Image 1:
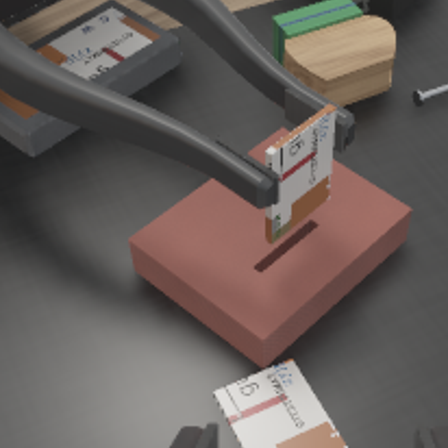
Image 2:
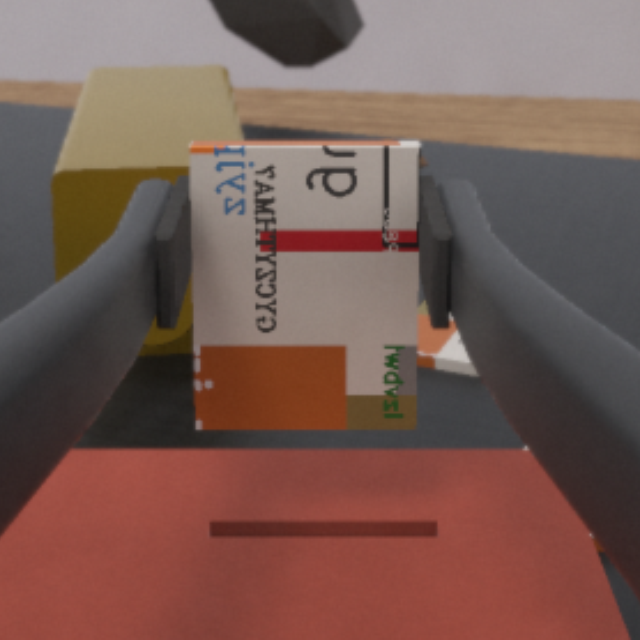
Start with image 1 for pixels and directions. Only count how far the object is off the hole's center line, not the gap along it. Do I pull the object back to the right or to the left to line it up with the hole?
left
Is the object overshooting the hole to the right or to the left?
right
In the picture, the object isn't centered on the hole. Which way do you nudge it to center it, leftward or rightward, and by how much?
Leftward, 3 mm
